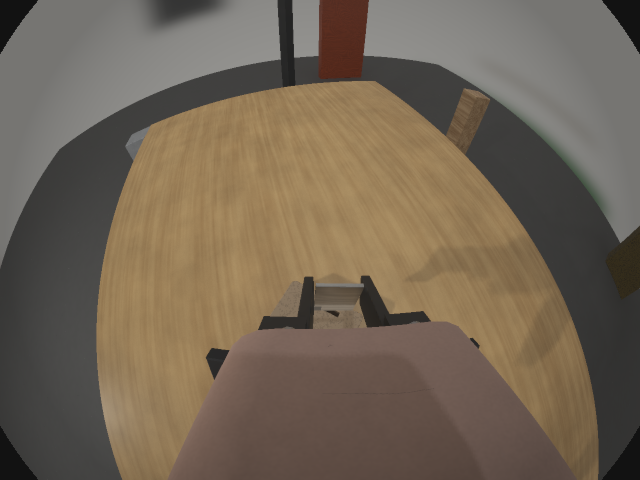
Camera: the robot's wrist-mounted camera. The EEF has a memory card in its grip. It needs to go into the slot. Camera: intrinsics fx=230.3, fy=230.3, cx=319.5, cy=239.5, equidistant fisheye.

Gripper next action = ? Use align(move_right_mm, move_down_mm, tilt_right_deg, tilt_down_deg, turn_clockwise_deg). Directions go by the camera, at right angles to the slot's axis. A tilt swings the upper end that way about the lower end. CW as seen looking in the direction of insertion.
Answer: align(-5.4, -7.9, -3, 7, 29)
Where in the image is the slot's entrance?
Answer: (323, 306)
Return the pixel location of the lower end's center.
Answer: (332, 309)
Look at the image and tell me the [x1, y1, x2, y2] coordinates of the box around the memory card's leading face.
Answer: [313, 307, 352, 310]
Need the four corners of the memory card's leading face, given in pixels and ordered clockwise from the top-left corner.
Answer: (313, 307), (352, 307), (352, 310), (313, 310)
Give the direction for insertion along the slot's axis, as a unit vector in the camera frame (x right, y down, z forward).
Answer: [-0.01, 0.53, 0.85]
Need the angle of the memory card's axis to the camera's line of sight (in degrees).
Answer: 22.7°
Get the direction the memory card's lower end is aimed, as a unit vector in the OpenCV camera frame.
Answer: [-0.07, 0.63, 0.78]
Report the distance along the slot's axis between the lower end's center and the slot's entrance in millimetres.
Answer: Unclear from this far: about 10 to 27 mm. A closer look would settle it.
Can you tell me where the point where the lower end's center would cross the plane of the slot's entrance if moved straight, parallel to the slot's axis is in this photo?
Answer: (330, 317)
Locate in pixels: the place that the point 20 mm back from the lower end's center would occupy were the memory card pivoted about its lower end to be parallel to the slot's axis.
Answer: (335, 299)
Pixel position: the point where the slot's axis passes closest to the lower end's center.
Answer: (324, 297)
